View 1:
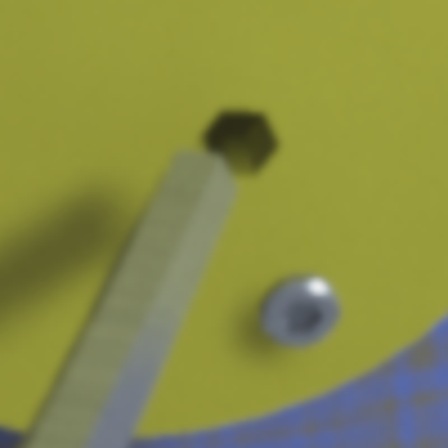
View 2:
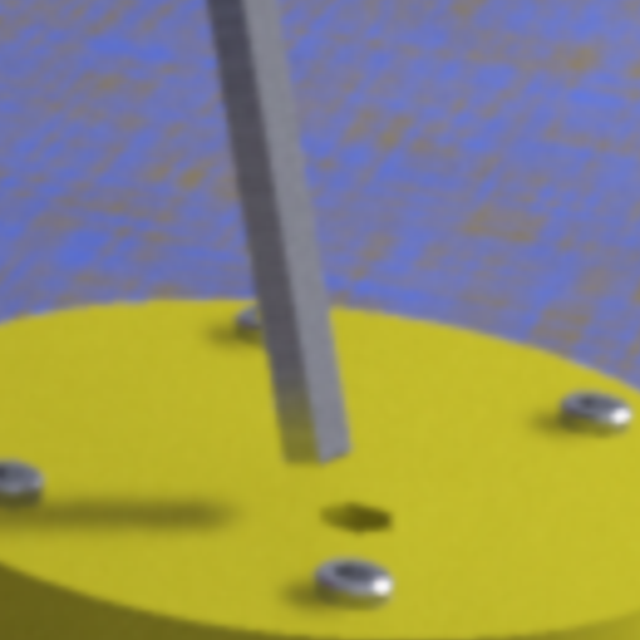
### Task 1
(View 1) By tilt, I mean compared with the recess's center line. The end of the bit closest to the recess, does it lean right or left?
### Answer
It leans right.

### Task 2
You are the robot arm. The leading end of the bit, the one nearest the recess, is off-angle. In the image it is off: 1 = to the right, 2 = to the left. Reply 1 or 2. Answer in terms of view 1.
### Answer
1

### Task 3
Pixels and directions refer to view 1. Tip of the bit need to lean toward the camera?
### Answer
Yes

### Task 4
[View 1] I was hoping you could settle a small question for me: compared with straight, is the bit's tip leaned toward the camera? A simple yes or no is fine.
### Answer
No

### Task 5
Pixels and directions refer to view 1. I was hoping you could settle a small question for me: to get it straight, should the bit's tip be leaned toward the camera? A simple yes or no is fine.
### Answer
Yes

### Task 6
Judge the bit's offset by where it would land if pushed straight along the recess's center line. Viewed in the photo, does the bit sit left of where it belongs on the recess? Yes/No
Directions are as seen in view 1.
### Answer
Yes

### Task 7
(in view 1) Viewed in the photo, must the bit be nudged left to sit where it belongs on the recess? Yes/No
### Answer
No

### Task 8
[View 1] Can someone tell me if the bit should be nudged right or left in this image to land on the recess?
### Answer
It should be nudged right.
